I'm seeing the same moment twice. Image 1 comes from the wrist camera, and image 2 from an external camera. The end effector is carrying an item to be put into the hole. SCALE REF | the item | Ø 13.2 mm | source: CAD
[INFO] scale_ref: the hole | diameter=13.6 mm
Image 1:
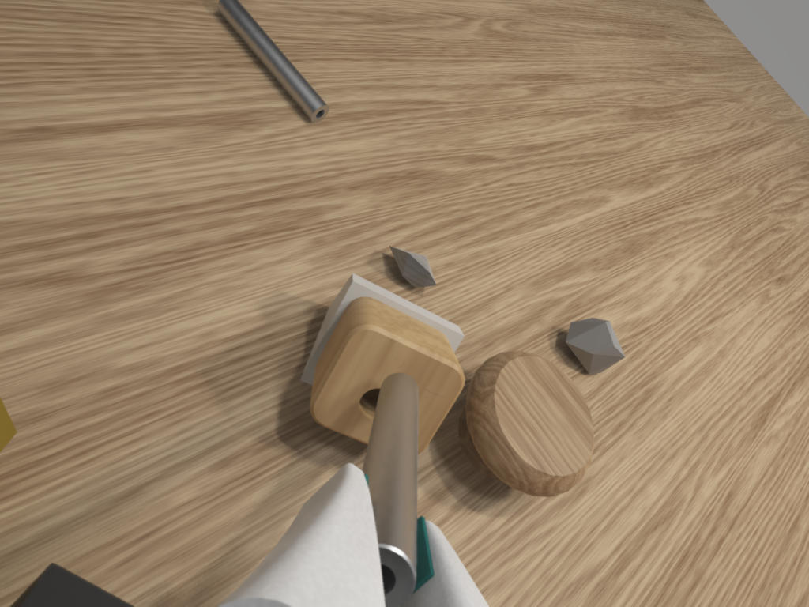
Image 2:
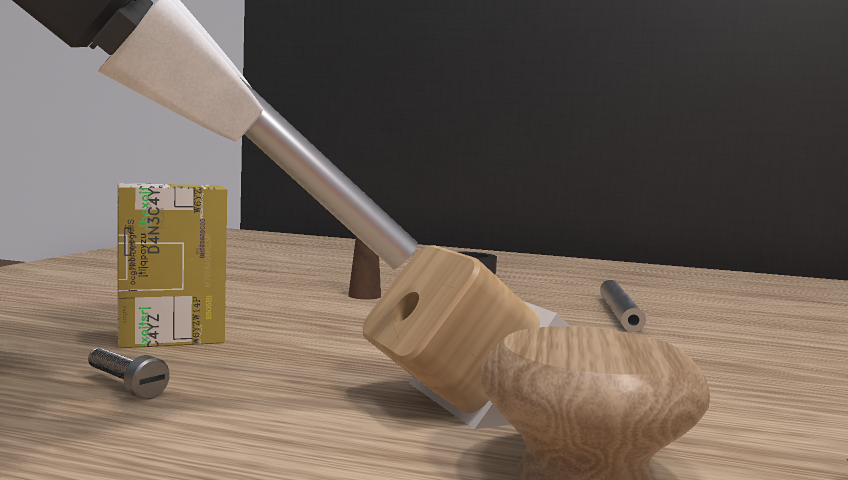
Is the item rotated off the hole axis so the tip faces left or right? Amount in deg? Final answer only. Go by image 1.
Right, 7 deg
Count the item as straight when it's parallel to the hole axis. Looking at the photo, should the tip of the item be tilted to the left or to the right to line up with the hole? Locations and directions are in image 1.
To the left.
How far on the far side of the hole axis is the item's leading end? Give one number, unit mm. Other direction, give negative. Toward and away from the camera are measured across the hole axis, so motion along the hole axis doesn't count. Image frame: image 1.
-11
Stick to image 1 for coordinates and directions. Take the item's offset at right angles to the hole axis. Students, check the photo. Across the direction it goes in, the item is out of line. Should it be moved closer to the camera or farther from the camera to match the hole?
Farther
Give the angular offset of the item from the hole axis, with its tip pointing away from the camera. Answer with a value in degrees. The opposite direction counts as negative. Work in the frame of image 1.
+8
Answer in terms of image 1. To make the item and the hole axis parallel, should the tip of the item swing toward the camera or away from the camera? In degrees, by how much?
Toward, 8 deg
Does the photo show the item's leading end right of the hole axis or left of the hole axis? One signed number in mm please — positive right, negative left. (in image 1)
+9
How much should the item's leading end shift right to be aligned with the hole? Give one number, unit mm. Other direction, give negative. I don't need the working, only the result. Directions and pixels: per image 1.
-9
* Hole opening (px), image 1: [377, 404]
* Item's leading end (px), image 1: [399, 391]
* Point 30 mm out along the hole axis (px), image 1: [382, 451]
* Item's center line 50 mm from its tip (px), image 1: [391, 461]
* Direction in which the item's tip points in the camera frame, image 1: [0.03, -0.18, 0.98]
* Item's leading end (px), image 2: [404, 255]
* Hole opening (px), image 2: [405, 307]
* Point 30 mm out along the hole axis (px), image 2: [346, 257]
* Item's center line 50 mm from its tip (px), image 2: [301, 160]
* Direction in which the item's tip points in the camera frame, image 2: [0.71, 0.66, 0.24]
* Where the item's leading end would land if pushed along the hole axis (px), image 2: [428, 276]
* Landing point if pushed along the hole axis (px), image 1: [396, 374]
